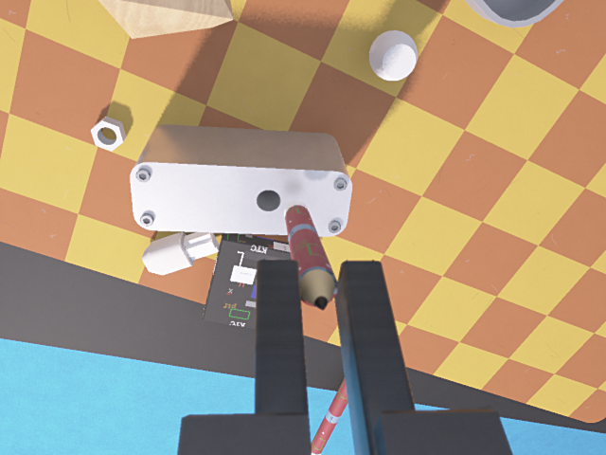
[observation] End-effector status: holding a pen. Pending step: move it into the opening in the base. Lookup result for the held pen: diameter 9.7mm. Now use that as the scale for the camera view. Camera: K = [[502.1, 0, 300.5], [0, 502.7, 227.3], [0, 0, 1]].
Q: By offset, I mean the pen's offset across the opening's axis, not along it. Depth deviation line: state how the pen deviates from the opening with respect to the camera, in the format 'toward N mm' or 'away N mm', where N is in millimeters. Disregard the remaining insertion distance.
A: away 0.8 mm
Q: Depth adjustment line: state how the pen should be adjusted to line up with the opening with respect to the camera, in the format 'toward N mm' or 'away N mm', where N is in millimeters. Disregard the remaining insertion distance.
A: toward 0.8 mm
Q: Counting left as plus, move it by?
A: 11.0 mm
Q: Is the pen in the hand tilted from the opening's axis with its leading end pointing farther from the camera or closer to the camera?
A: farther
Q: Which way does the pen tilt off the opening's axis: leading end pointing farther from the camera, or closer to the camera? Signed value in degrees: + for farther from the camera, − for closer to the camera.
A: 18
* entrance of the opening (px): [268, 200]
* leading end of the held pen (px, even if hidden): [296, 212]
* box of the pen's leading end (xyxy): [286, 203, 305, 221]
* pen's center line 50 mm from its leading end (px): [304, 243]
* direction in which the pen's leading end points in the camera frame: [-0.06, -0.22, 0.97]
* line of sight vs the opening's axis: 28 degrees
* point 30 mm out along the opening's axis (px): [269, 238]
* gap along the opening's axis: 10.4 mm
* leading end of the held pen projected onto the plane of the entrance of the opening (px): [294, 200]
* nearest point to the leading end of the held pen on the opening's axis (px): [268, 212]
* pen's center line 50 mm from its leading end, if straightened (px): [305, 288]
